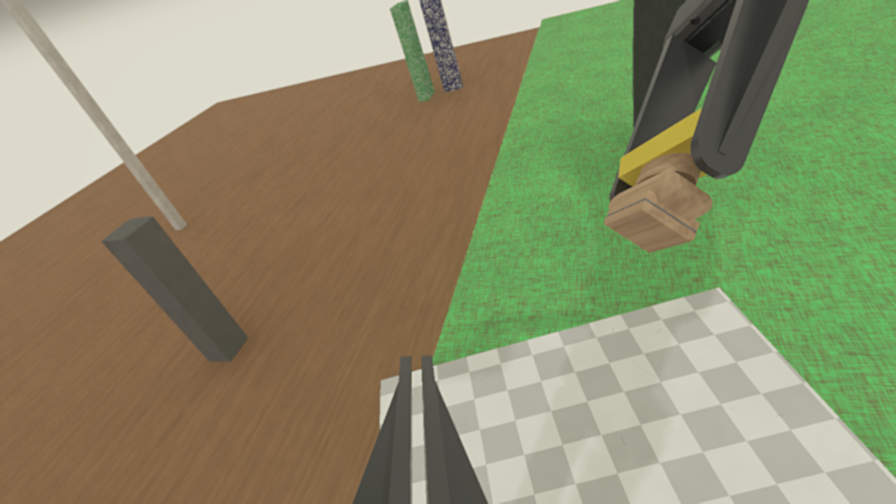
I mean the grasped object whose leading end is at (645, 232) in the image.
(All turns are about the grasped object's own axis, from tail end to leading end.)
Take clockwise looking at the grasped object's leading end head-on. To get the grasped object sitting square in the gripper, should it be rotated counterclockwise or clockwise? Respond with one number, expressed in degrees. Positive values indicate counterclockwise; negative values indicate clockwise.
+3
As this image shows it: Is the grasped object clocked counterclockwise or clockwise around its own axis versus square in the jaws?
Clockwise
